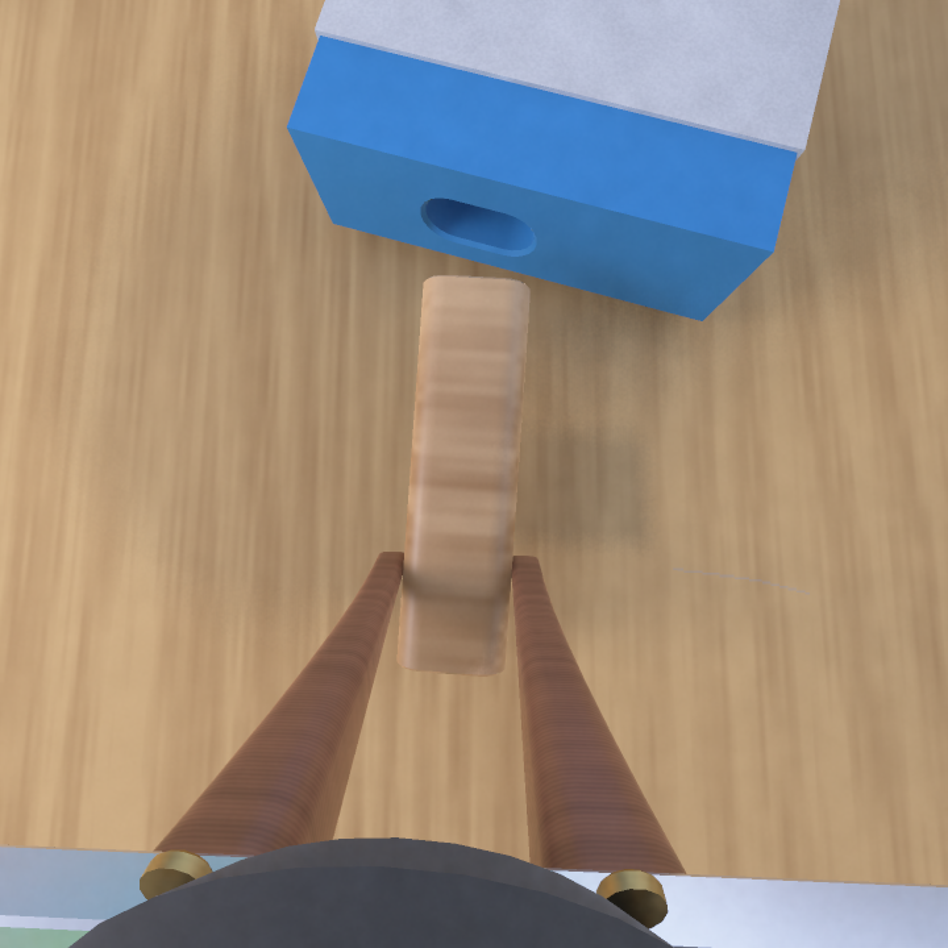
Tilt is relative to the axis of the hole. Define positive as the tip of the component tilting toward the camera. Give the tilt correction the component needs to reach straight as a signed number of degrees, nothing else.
-4

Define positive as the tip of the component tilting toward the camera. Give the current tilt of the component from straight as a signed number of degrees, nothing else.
4

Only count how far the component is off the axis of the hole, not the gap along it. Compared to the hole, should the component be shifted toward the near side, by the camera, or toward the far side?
Toward the far side, 6.2 mm.

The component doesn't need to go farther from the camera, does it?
Yes, it does.

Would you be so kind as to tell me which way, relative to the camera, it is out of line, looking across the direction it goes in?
Toward the camera

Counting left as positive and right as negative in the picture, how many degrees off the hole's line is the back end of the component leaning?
-13°

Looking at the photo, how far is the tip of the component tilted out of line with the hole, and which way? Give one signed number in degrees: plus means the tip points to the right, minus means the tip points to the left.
-13°

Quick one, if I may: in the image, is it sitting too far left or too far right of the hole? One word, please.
right
